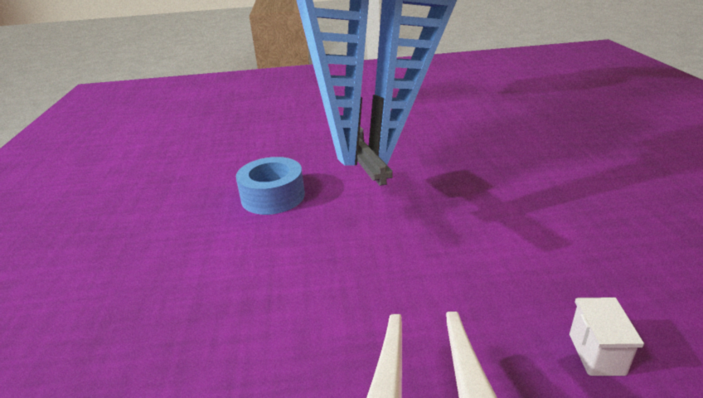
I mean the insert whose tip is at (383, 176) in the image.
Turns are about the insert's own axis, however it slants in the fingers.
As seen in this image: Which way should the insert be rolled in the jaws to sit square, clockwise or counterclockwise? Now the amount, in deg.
Clockwise, 9°
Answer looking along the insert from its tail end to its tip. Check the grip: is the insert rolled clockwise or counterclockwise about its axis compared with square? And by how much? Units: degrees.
Clockwise, 9°
